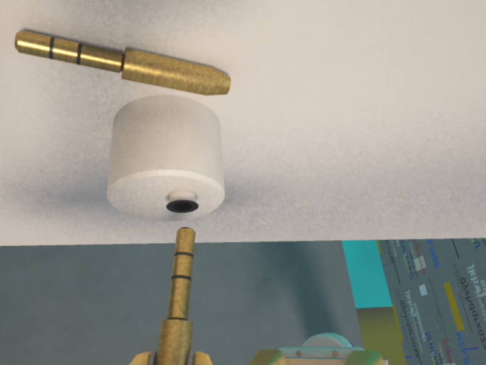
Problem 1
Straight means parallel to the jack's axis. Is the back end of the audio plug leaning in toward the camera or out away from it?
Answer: toward
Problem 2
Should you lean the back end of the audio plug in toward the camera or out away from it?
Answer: away
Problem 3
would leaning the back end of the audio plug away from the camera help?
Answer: yes
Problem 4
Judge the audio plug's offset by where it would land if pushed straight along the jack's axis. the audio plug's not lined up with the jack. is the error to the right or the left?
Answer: to the right
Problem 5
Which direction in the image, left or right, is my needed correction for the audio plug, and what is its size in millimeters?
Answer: Left, 1.3 mm
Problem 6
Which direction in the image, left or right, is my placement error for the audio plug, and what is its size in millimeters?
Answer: Right, 1.3 mm
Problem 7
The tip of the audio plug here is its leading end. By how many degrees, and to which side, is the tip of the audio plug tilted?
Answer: 6° to the right
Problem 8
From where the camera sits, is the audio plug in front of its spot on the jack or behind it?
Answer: in front
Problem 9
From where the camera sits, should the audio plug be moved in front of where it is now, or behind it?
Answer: behind
